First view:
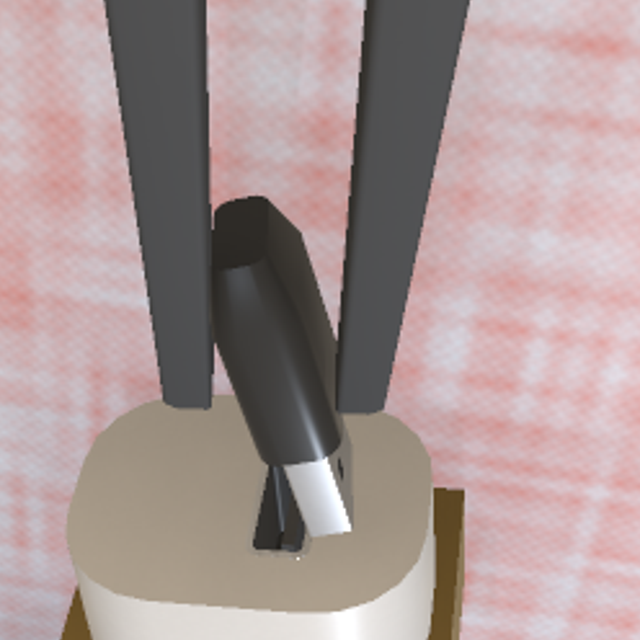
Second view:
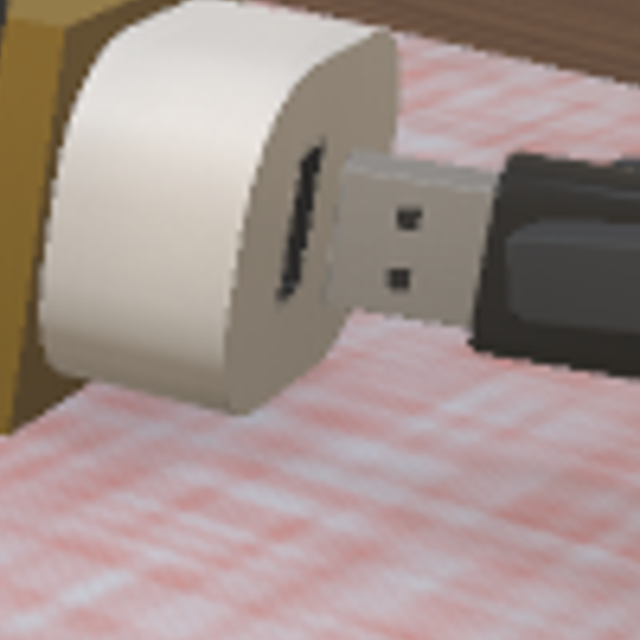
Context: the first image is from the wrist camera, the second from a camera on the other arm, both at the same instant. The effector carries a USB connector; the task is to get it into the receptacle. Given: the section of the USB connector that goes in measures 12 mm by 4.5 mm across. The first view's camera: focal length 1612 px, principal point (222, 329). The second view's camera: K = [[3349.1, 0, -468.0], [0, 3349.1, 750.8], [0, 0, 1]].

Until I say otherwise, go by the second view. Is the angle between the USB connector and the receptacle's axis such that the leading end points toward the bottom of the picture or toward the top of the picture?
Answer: Down

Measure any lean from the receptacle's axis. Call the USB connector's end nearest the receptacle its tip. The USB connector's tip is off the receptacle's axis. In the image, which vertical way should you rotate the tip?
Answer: Up

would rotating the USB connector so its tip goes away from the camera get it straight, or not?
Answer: yes

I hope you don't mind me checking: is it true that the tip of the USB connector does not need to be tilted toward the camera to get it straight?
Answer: Yes

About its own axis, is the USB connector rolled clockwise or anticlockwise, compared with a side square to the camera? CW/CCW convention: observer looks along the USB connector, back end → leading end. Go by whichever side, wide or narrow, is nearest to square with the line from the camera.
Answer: Anticlockwise

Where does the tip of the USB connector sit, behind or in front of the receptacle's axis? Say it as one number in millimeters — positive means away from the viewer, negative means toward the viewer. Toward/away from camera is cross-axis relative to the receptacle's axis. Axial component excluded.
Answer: -6

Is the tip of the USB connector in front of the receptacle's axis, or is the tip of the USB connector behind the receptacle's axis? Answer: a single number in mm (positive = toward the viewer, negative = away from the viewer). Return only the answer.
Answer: 6

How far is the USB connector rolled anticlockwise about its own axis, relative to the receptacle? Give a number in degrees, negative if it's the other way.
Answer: 8

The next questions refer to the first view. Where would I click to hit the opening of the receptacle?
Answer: (285, 504)

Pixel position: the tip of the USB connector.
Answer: (331, 491)

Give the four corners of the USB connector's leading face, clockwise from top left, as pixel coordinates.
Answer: (310, 452), (352, 445), (354, 532), (309, 539)

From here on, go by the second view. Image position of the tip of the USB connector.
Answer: (336, 227)

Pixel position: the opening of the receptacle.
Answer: (300, 222)

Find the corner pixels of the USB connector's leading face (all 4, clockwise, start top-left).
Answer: (352, 147), (331, 284), (321, 305), (343, 167)

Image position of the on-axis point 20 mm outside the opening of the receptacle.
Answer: (537, 275)

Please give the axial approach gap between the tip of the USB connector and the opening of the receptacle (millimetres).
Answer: 5 mm

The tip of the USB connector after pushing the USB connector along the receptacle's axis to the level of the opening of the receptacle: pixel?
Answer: (281, 214)

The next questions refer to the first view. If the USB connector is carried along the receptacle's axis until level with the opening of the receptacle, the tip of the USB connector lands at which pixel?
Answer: (334, 521)
